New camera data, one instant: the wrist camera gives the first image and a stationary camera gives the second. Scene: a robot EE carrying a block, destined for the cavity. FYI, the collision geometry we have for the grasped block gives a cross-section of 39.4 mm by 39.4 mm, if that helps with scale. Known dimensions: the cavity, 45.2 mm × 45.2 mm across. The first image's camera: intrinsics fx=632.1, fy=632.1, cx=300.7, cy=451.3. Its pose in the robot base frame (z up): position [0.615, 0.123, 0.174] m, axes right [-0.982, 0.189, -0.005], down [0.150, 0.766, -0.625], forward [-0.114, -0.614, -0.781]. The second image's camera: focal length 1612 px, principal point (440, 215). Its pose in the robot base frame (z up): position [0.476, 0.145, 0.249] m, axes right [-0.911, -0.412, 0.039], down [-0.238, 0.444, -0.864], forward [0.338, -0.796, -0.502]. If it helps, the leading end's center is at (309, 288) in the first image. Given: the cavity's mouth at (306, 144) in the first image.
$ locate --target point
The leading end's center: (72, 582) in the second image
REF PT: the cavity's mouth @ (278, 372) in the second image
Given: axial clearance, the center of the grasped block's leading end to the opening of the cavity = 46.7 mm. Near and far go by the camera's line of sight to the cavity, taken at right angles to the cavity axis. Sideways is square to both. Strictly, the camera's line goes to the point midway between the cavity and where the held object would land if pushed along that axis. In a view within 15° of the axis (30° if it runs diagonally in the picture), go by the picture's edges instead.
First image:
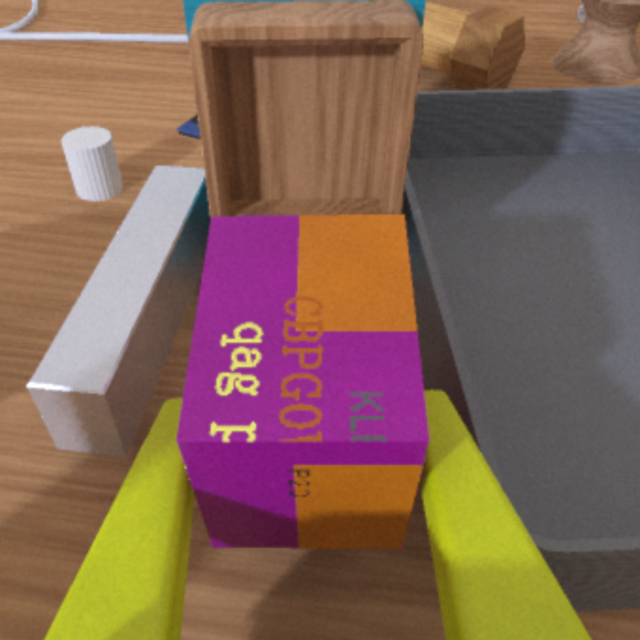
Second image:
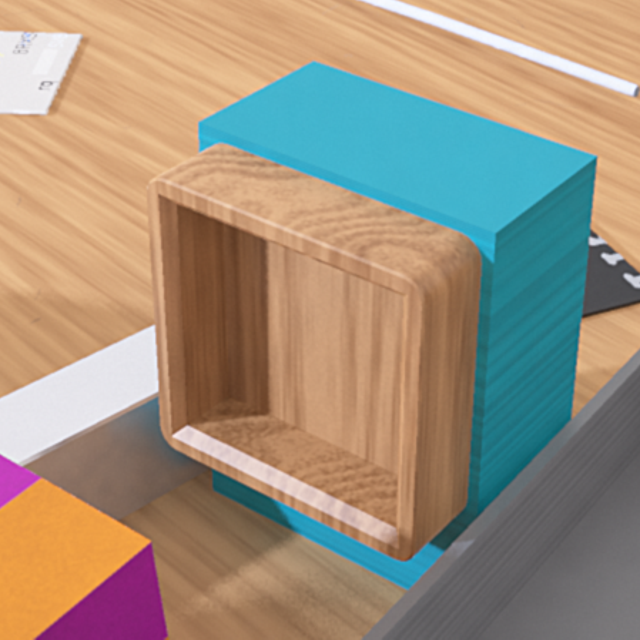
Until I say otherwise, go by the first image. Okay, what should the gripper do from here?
Swing the block's rear end 3 degrees to the right and 5 degrees toward the viewer, pivoting on its leading end. Shift the block 11 mm toward the viewer. Then guide it straight in.
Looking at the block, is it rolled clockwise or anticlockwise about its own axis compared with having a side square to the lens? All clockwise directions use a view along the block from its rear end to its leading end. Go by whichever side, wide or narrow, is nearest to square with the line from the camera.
anticlockwise
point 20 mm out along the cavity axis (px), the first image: (308, 184)
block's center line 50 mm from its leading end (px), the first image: (305, 473)
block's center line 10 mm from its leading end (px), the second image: (19, 626)
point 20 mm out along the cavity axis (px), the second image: (196, 433)
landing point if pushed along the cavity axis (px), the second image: (277, 424)
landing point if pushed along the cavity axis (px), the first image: (304, 184)
